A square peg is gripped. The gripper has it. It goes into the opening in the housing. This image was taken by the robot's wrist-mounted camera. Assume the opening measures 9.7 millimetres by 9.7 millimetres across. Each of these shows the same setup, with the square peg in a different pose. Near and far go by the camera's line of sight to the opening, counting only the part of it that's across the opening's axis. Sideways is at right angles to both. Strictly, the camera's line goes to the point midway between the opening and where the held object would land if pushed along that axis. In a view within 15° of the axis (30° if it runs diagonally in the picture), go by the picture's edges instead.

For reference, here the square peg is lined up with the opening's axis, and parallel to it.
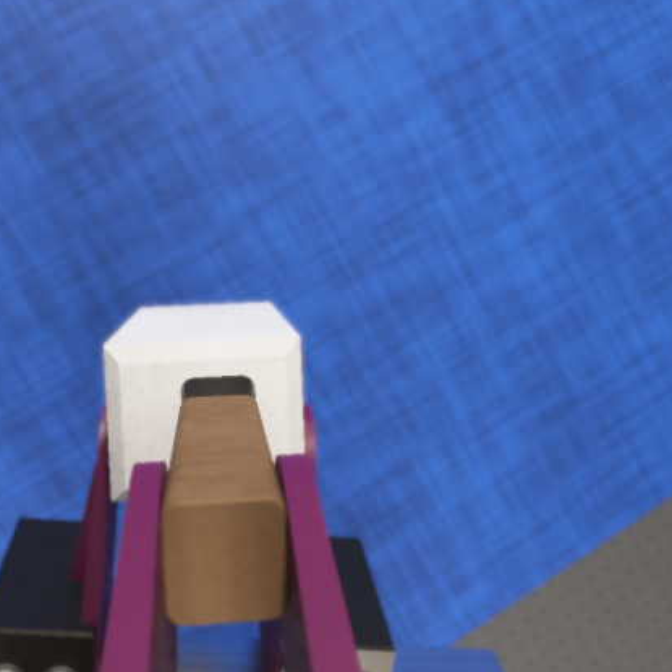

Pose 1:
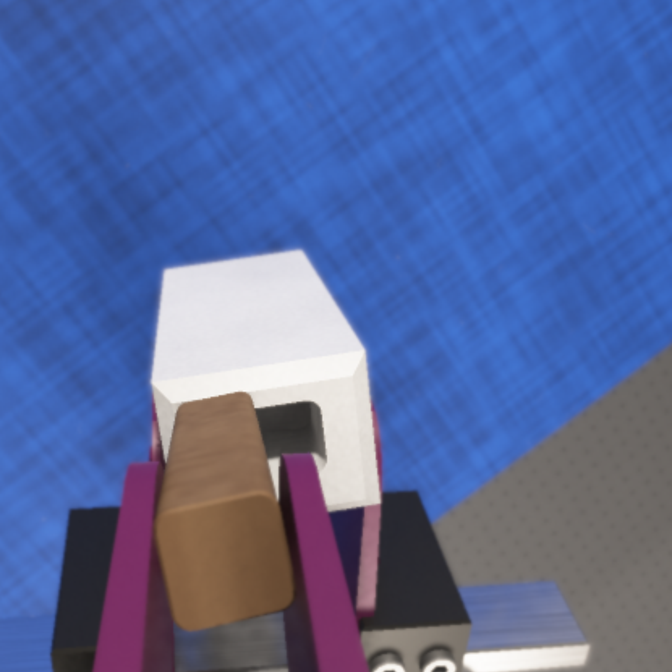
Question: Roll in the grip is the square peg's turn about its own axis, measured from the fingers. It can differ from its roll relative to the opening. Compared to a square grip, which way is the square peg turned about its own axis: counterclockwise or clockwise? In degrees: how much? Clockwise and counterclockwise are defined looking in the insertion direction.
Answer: 9° counterclockwise

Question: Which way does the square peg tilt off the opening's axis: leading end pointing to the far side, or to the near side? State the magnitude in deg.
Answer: 11° to the far side

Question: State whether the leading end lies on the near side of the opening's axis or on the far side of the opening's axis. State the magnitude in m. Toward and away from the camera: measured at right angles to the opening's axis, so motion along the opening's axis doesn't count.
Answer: 0.004 m to the near side

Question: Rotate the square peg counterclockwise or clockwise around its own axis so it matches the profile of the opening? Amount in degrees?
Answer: 3° clockwise
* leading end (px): (219, 434)
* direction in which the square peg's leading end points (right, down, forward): [-0.06, -0.06, 1.00]

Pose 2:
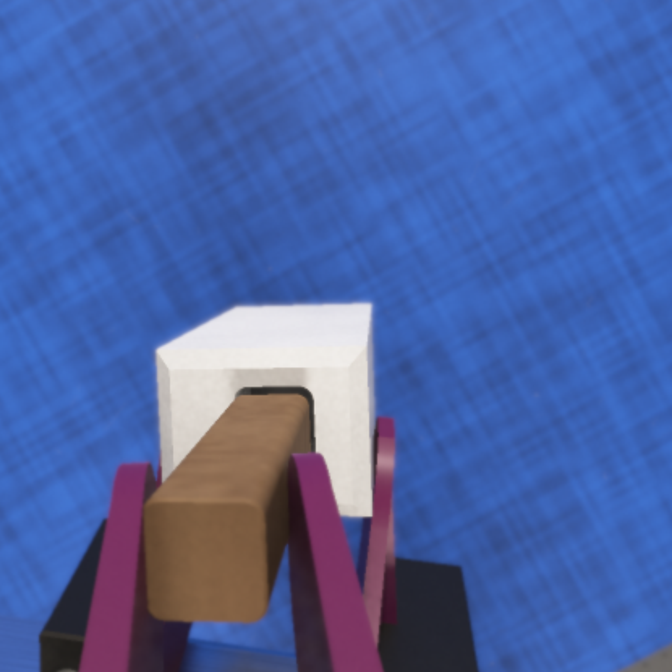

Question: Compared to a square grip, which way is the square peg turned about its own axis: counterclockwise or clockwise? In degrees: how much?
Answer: 0°

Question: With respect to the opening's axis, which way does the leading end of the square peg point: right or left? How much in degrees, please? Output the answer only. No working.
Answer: 0°

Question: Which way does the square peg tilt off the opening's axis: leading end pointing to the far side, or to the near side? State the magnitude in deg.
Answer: 0°

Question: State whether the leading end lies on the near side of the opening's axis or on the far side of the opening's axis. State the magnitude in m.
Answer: 0.000 m

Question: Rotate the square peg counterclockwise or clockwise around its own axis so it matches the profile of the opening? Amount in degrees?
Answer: 0°
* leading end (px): (271, 432)
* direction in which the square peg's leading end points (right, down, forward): [0.14, -0.07, 0.99]
